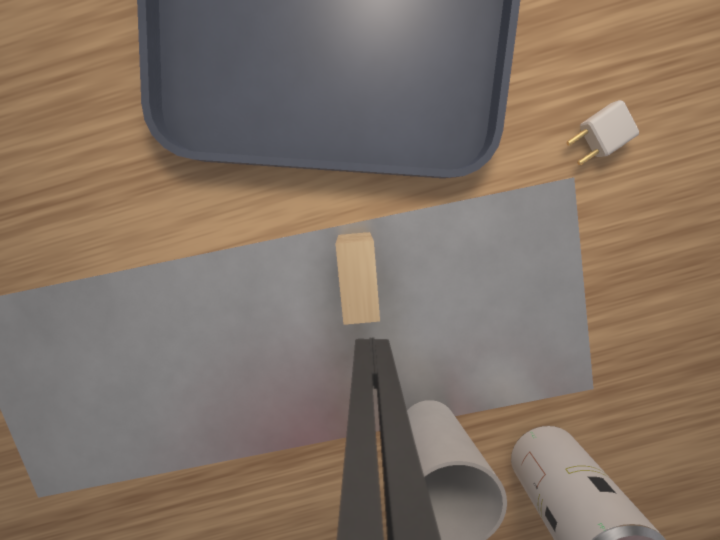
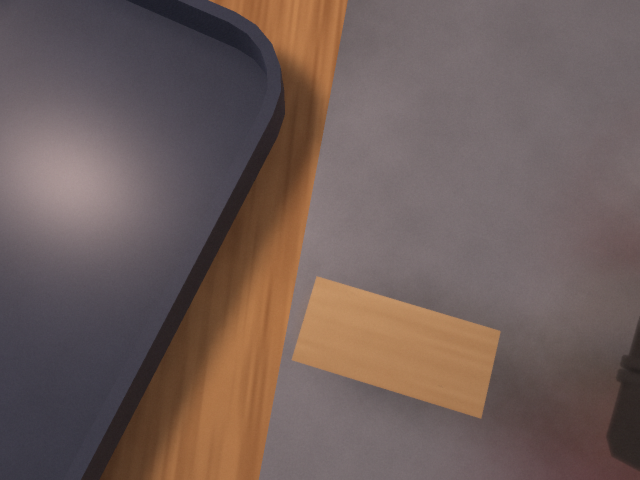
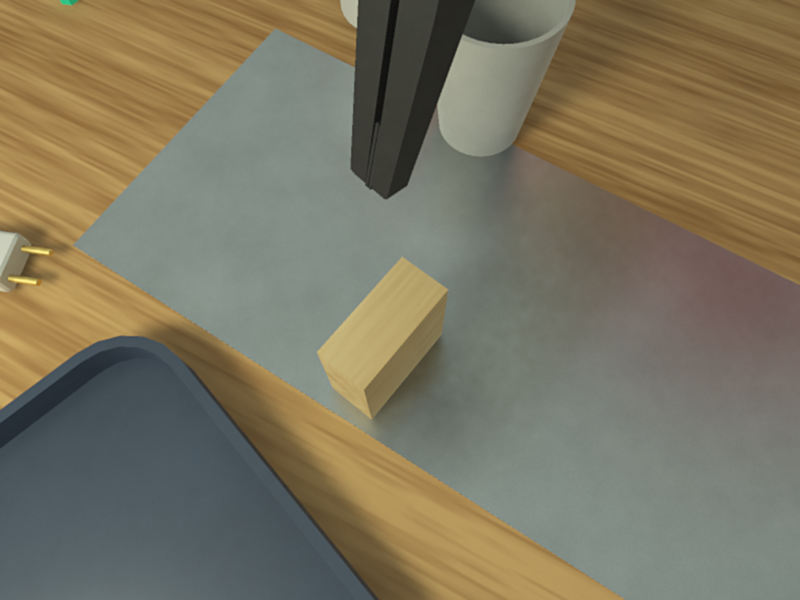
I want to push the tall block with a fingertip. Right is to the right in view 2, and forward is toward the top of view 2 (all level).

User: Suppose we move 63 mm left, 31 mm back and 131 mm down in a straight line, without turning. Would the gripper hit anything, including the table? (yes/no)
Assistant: no
